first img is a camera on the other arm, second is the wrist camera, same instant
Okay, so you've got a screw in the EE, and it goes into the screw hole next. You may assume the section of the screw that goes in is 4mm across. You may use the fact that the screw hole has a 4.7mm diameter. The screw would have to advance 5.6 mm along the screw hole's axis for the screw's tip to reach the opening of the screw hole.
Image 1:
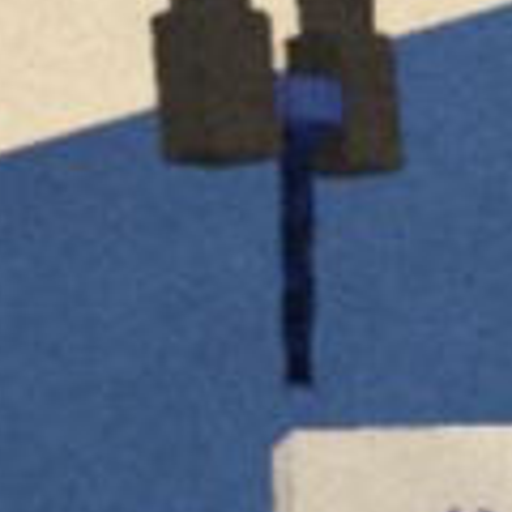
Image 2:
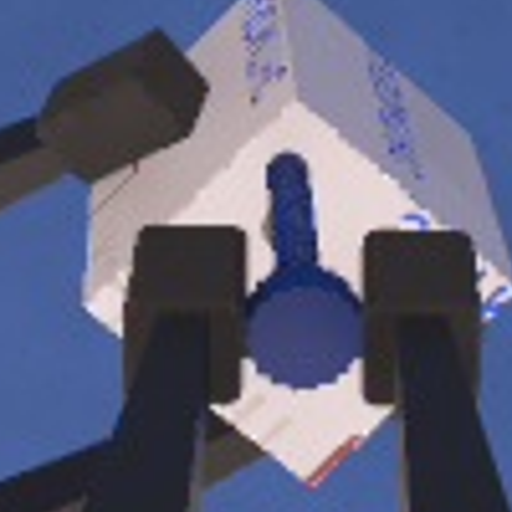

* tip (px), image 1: (298, 389)
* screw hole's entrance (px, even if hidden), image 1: (365, 440)
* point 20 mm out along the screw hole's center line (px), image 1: (357, 239)
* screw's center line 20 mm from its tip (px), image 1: (296, 192)
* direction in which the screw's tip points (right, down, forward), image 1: [0.01, 1.00, 0.02]
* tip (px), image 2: (287, 169)
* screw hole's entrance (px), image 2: (286, 227)
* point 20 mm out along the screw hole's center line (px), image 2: (297, 323)
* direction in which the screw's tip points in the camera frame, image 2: [-0.13, -0.41, 0.90]
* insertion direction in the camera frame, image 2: [-0.14, -0.37, 0.92]
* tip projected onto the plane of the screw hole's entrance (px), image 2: (284, 146)
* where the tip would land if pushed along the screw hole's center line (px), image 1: (301, 445)

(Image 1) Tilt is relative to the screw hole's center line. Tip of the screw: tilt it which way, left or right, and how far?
2° to the right

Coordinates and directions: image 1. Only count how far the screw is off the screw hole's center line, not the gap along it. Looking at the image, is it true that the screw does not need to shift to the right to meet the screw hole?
No

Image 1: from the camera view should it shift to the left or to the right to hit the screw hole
to the right

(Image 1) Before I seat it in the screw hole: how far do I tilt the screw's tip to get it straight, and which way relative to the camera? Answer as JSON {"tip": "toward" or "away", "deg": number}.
{"tip": "toward", "deg": 2}

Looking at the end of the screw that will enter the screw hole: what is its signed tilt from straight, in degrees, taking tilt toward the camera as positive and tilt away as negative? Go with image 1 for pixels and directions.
-2°

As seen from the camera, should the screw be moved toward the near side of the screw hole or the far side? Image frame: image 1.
near

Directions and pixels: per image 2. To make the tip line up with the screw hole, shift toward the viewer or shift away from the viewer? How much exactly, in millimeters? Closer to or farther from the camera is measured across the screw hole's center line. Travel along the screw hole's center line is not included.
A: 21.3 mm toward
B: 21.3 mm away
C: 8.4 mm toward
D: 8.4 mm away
D

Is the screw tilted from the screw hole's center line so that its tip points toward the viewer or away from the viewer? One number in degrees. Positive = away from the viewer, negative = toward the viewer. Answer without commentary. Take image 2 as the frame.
-3

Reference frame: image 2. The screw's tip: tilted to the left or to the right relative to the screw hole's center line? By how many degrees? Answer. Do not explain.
1° right
